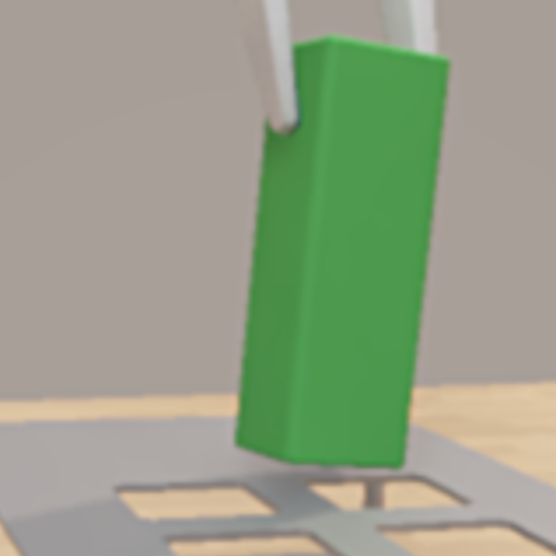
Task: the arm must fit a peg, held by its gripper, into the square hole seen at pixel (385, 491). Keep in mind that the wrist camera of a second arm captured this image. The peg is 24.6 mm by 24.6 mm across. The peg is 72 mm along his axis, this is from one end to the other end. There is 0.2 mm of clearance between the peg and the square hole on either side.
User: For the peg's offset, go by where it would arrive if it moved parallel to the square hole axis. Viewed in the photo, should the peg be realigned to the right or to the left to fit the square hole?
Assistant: Right
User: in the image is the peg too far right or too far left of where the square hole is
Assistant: too far left
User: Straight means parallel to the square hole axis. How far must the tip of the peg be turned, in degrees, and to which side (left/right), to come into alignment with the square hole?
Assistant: 3 degrees, right
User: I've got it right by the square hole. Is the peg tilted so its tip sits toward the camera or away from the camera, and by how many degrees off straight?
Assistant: Tip toward the camera, 6°
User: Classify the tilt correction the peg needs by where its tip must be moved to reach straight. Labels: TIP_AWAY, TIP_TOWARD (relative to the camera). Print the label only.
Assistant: TIP_AWAY
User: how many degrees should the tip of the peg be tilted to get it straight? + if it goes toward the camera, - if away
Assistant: -6°
